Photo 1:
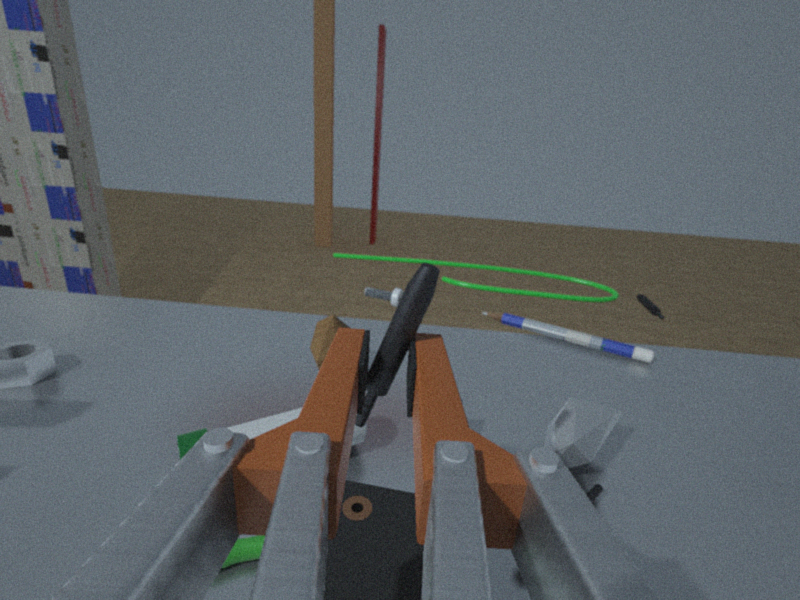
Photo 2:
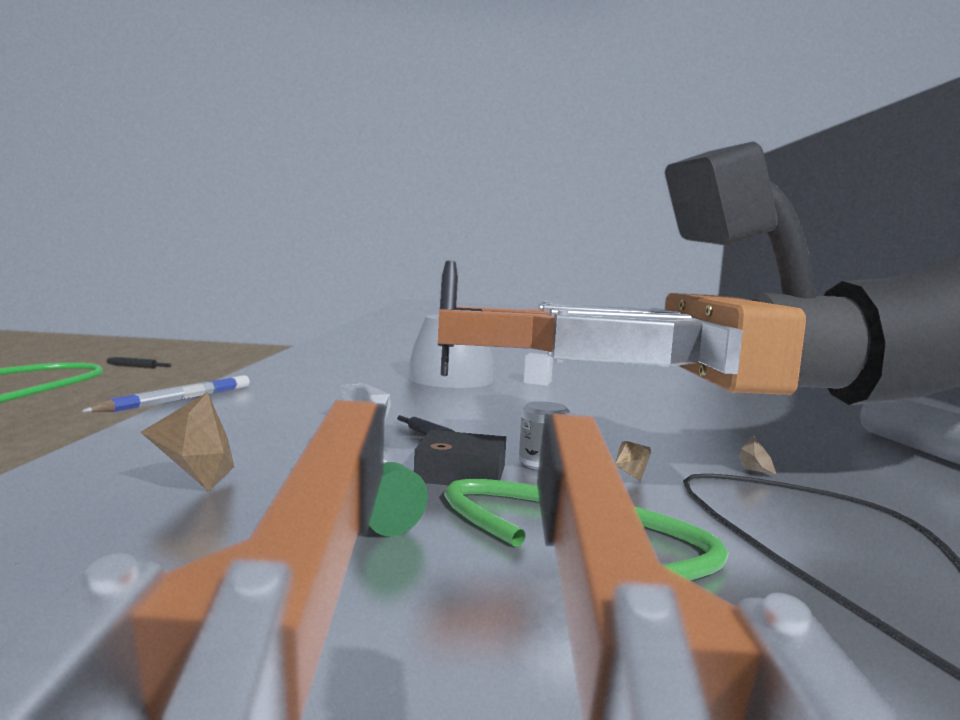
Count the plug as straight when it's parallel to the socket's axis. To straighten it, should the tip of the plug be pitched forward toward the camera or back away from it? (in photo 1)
The tip should be pitched forward toward the camera.

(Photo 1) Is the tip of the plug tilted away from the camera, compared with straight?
Yes

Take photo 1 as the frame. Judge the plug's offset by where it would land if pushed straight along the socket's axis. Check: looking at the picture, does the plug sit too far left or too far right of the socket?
Too far left

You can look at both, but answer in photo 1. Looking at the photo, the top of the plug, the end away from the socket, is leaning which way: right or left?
right
